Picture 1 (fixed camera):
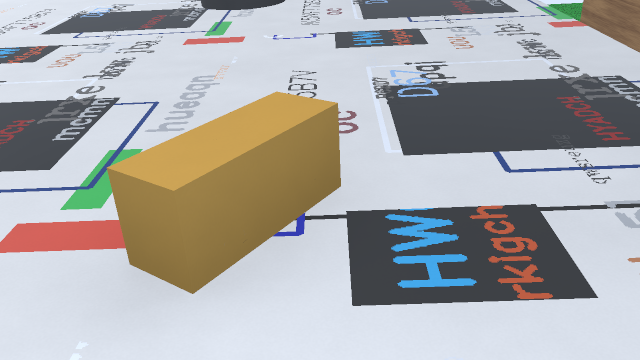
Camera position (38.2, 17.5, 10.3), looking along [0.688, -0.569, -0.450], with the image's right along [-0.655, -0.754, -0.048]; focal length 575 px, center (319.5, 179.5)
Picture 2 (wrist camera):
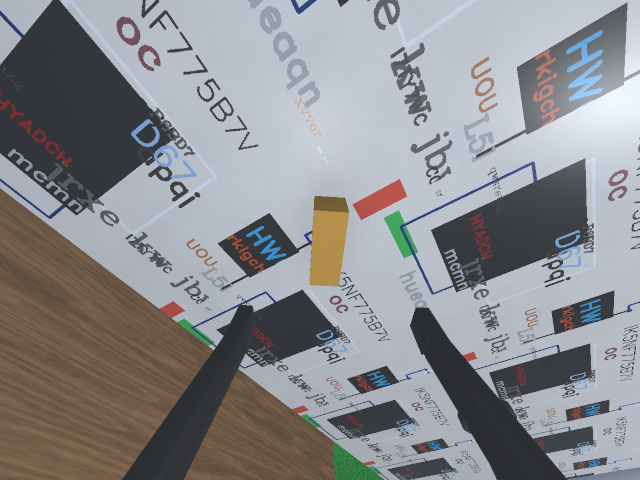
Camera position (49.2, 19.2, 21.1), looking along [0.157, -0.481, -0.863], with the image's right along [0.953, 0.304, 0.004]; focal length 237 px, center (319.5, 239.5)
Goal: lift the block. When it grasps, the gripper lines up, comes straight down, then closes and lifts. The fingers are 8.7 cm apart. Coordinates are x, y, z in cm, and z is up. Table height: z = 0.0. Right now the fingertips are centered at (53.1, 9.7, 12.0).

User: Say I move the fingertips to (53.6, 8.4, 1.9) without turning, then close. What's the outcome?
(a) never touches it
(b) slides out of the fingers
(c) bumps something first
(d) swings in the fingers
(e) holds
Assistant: e
